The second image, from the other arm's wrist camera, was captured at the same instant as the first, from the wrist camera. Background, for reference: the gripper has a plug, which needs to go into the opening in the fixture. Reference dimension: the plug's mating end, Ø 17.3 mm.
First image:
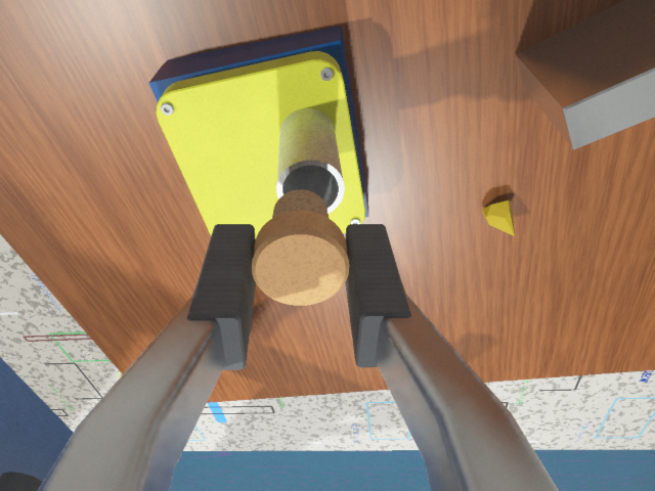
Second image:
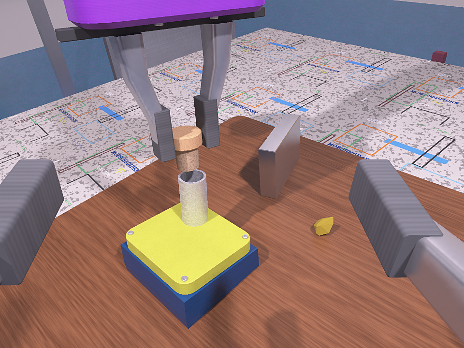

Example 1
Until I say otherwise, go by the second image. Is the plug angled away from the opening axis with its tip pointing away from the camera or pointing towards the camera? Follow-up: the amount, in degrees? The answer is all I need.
3 deg towards
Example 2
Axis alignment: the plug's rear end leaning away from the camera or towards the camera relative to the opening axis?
Away
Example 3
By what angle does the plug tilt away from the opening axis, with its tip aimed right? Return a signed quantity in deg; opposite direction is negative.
2
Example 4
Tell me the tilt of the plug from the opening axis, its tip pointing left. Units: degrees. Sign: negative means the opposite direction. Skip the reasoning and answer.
-2
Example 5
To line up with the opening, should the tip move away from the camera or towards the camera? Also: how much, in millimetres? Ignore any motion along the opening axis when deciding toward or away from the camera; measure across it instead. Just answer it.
3.0 mm away
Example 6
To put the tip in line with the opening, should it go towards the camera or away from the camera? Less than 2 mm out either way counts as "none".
Away
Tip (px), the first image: (300, 213)
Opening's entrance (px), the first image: (310, 190)
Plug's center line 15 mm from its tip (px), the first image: (300, 242)
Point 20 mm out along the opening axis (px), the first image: (312, 228)
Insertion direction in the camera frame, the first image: [-0.06, -0.63, 0.78]
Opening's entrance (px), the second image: (192, 176)
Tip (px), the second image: (188, 166)
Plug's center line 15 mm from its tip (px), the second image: (185, 147)
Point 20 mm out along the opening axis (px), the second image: (190, 152)
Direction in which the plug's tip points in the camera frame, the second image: [0.05, 0.87, 0.49]
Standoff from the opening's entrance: 10.4 mm
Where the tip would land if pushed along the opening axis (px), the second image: (189, 178)
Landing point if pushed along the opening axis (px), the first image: (300, 195)
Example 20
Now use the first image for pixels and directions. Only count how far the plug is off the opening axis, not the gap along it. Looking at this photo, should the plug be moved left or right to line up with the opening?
It should be moved right.
